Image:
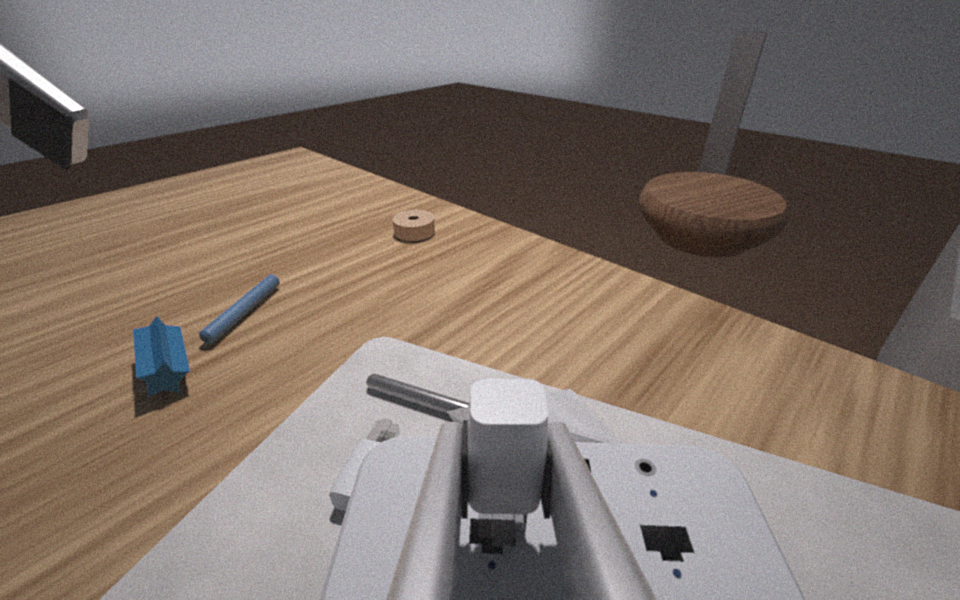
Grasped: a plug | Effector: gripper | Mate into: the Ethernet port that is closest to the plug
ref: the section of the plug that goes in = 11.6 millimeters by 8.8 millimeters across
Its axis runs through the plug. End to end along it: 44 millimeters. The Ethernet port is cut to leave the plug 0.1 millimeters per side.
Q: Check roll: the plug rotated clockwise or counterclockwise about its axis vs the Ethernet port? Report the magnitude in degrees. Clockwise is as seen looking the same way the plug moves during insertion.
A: counterclockwise, 2°
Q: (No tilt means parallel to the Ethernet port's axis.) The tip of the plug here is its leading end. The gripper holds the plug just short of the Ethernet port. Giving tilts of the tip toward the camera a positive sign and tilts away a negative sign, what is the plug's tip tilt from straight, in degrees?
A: +2°
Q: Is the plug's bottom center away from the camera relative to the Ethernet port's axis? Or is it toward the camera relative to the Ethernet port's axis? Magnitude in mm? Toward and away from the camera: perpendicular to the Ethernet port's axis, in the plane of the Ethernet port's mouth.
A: away, 0.5 mm
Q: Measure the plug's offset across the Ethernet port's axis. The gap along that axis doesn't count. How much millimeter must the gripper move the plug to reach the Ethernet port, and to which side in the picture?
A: 2.1 mm to the left
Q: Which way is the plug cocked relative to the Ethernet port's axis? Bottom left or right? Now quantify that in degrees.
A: 0°
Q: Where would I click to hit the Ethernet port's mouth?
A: [492, 531]
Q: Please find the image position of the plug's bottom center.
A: [501, 525]
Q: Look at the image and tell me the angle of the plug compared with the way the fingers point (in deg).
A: 72°
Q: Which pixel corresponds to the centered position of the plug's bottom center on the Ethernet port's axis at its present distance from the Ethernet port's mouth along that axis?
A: [492, 527]
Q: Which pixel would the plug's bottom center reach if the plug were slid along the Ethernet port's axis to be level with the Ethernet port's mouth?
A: [501, 530]
